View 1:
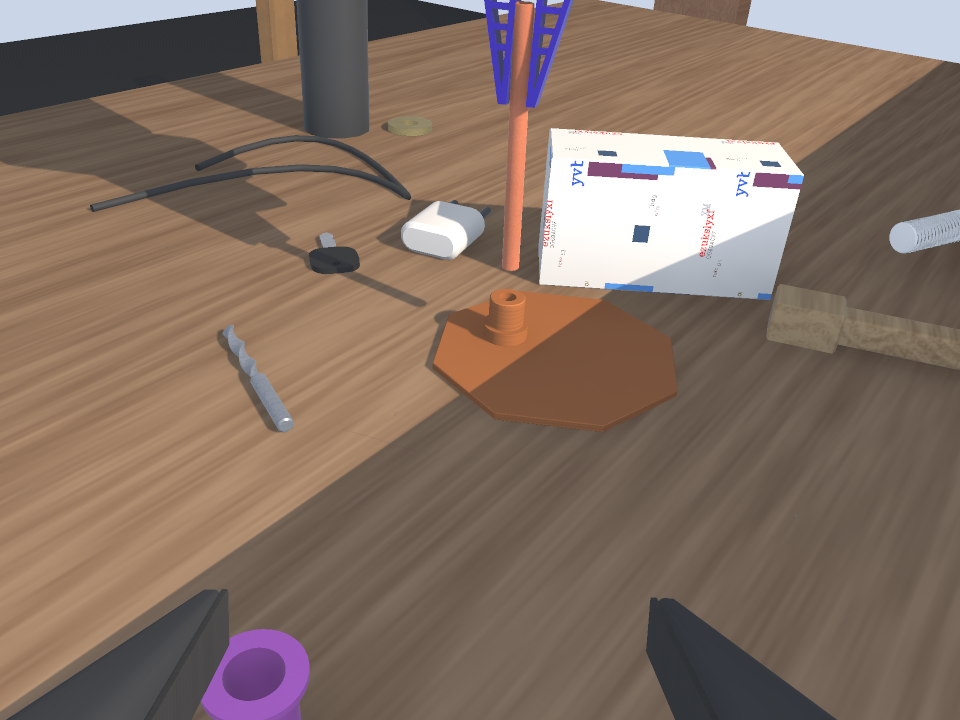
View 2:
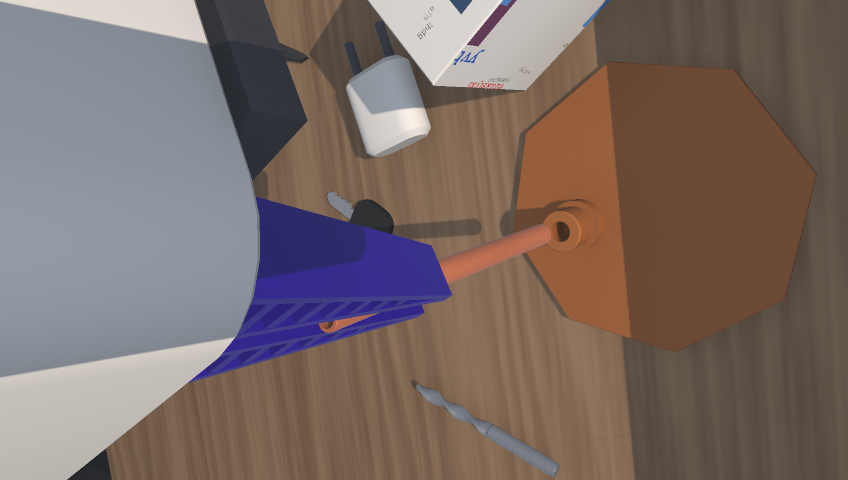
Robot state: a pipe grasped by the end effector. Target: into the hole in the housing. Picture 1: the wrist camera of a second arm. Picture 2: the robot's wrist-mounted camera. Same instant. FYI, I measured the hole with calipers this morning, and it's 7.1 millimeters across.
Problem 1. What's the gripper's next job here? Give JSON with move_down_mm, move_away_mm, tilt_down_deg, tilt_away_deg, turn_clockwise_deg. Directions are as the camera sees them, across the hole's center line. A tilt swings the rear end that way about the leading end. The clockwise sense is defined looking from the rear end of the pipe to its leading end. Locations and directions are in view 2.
{"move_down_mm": 1.4, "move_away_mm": -0.3, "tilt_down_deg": 0, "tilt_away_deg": -1, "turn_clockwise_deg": 0}
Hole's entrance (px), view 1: (507, 296)
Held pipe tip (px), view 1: (510, 266)
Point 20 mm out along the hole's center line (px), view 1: (511, 251)
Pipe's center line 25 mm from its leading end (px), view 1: (513, 207)
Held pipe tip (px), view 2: (541, 234)
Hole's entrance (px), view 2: (560, 231)
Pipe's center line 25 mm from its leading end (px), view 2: (503, 248)
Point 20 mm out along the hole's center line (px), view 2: (534, 241)
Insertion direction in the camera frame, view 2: [0.59, -0.16, 0.79]
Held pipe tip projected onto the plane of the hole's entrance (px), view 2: (558, 228)
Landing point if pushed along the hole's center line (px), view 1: (508, 295)
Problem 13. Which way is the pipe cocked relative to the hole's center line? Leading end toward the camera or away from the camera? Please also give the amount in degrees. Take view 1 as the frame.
0 deg
